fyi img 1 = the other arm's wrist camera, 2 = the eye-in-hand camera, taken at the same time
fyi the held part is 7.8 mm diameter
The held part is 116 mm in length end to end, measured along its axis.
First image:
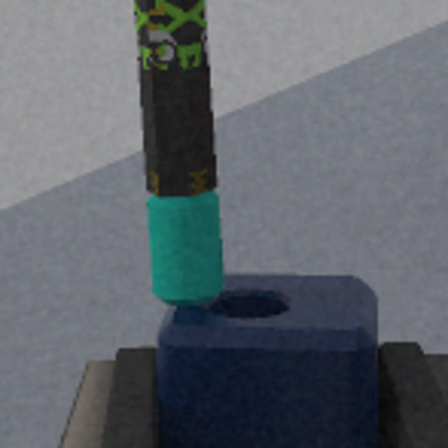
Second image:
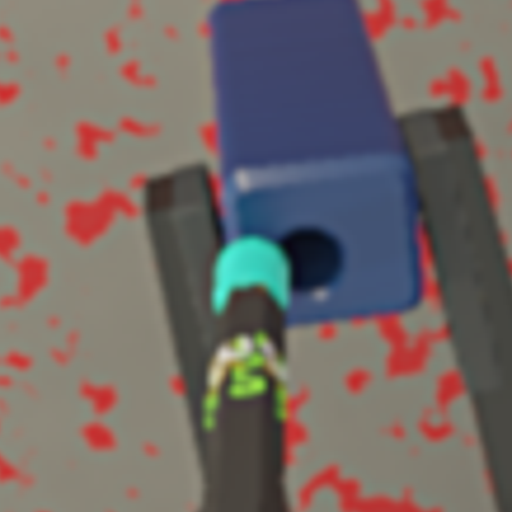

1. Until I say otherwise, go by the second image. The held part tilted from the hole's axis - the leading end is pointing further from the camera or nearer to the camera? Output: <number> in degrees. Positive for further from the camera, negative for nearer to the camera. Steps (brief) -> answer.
If it were straight, the held part would be seen about 25° from end-on
It's seen about 24° from end-on
Its back end leans 25 - 24 = 1° nearer to the camera, so its leading end points further from the camera
Answer: 1
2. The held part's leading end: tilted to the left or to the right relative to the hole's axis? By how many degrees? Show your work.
Leading end at (252, 267)
50 mm back along its center line: (244, 488)
If it were straight, that would be at (276, 491)
The difference has a component of 31.4 px to the left
At about 10.68 px/mm, that's 31.4 / 10.68 = 2.9 mm
Its back end leans asin(2.9 / 50) = 3° that way, so its leading end points to the right
Answer: Right, 3°
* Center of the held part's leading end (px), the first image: (189, 297)
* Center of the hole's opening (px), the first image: (248, 303)
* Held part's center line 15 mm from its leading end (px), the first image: (180, 158)
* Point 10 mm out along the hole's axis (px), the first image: (247, 209)
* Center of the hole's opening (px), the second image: (307, 262)
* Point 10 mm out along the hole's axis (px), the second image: (313, 300)
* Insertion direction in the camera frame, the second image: [-0.04, -0.24, 0.97]
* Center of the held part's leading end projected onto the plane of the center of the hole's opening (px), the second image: (252, 266)
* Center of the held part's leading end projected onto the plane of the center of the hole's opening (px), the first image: (189, 300)
